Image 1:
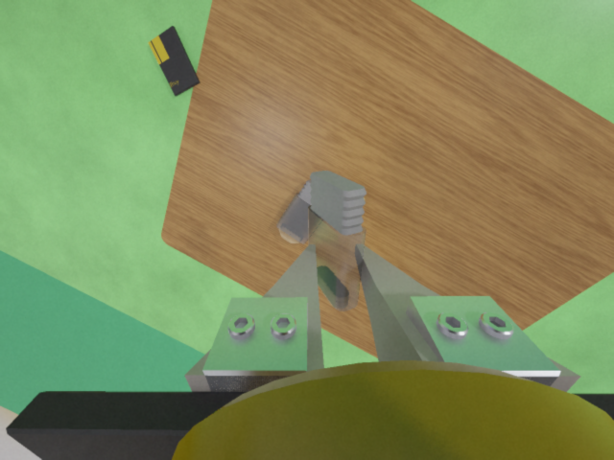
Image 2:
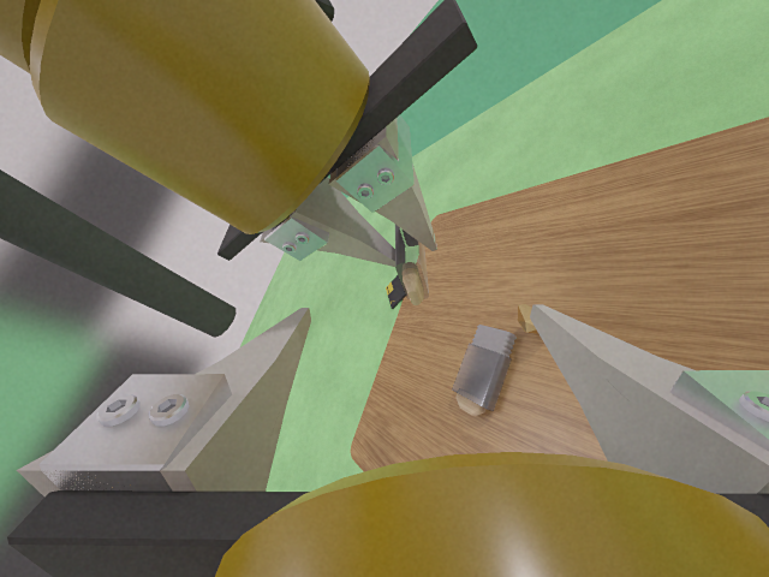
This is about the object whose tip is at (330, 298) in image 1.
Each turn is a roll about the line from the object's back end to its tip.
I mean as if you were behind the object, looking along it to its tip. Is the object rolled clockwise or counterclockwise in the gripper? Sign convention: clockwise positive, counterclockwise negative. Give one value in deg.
-25

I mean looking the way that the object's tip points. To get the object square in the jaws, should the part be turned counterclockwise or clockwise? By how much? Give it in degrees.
clockwise, 25 degrees

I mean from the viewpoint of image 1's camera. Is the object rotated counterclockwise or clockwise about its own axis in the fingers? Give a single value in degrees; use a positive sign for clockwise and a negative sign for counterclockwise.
-25

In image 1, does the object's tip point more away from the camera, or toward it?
away
